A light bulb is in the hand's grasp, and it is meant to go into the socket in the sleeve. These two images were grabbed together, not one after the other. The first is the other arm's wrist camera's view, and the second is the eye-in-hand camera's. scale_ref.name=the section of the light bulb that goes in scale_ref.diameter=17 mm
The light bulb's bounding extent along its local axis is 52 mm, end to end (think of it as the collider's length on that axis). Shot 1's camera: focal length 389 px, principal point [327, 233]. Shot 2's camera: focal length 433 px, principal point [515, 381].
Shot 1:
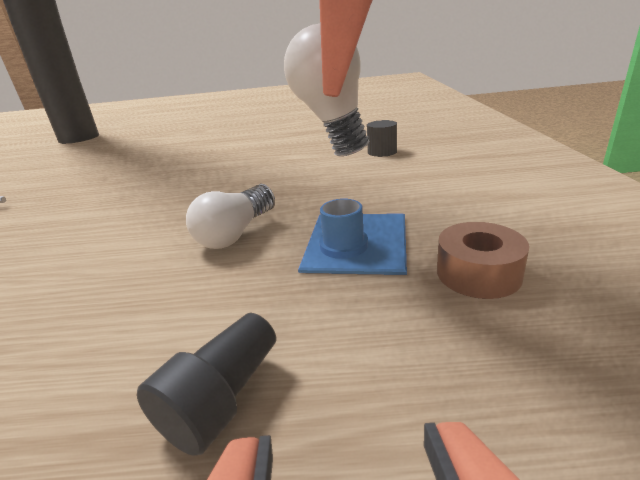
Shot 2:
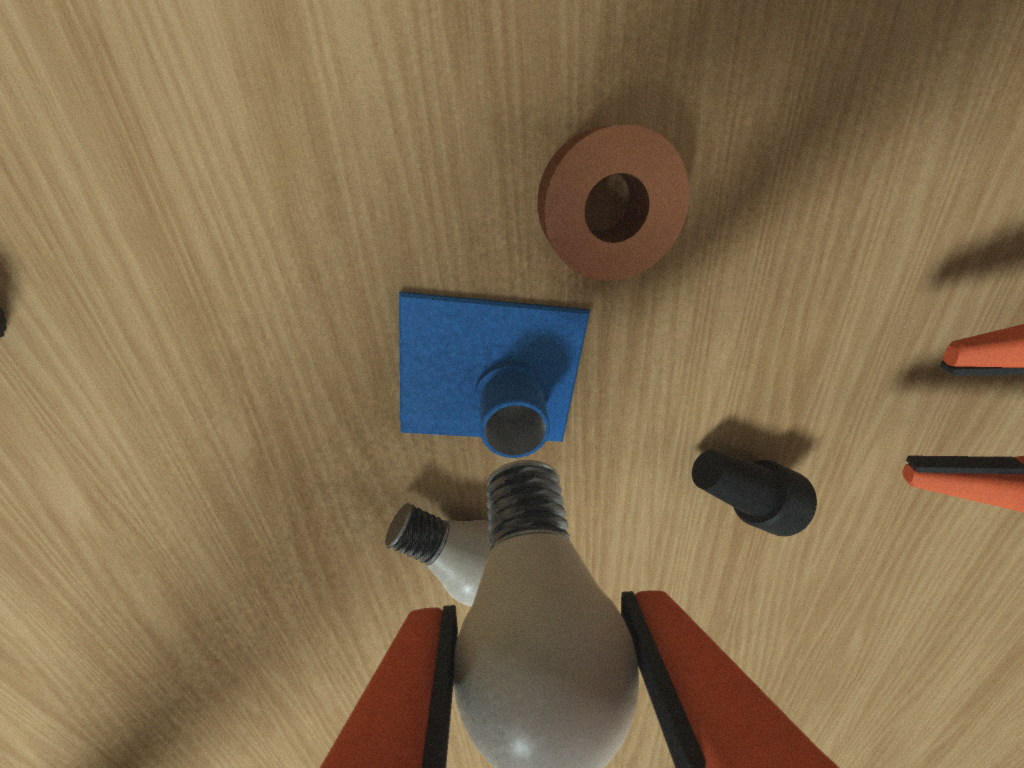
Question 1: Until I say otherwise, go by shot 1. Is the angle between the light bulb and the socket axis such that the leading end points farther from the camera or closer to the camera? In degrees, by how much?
Farther, 2 deg
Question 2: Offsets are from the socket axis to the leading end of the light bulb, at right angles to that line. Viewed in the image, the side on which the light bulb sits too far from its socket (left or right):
Right
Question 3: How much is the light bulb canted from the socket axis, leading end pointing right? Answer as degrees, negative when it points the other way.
16
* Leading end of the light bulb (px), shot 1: [352, 148]
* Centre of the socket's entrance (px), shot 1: [341, 207]
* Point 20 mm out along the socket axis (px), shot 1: [338, 167]
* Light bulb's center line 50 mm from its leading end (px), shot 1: [309, 31]
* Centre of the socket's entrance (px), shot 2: [515, 431]
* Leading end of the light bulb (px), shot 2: [522, 479]
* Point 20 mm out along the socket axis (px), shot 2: [520, 477]
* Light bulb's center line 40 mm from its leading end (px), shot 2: [547, 690]
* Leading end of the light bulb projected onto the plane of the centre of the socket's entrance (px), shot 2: [514, 411]
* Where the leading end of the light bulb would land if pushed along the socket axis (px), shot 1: [355, 205]
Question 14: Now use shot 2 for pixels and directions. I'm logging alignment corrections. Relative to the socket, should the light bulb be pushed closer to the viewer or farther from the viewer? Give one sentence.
It should be pushed farther from the viewer.
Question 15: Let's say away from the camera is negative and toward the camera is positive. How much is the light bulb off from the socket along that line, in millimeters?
+7 mm
